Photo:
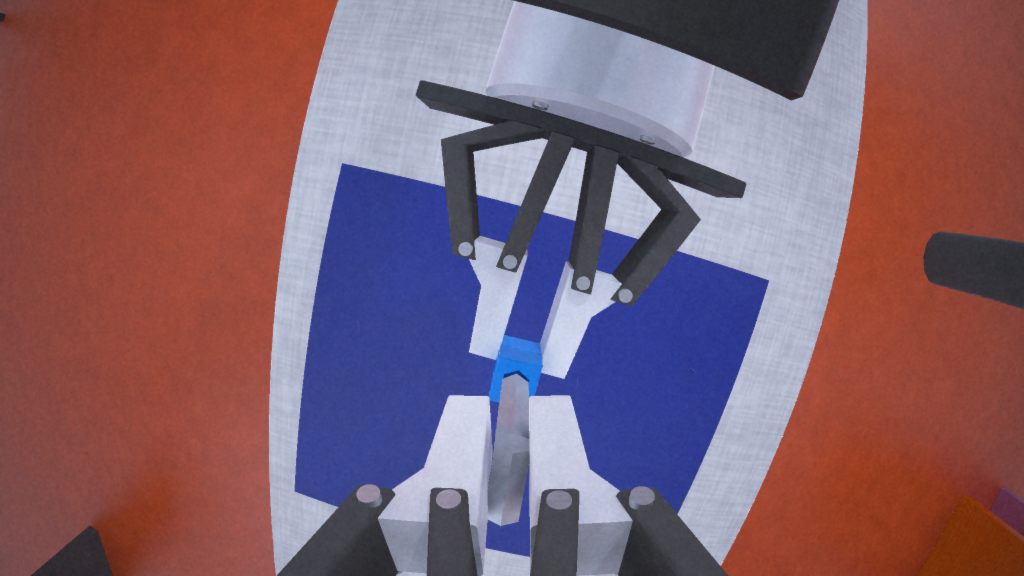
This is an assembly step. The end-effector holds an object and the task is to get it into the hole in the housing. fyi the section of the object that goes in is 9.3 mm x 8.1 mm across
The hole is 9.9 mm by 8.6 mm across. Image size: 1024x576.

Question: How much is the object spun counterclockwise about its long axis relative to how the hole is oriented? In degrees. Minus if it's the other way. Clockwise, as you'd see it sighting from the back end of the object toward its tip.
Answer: +5

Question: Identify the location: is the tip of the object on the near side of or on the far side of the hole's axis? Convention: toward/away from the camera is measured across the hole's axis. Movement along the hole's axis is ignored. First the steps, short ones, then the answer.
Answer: Tip at [514, 386], hole at [515, 383]
Gap along the axis ≈ 8.3 mm
Pushed straight in, it lands at [515, 377]
Its miss has a component of 6.6 px to the near side
Scale that way ≈ 2.84 px/mm
Offset = 6.6 / 2.84 = 2.3 mm
Final answer: Near side

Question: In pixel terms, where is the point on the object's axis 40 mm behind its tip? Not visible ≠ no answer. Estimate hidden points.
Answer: [510, 451]

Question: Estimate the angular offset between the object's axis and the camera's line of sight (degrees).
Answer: 22°

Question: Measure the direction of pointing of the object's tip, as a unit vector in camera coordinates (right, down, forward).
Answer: [0.01, -0.18, 0.98]

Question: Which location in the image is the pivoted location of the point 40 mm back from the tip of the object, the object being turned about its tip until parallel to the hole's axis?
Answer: [510, 451]
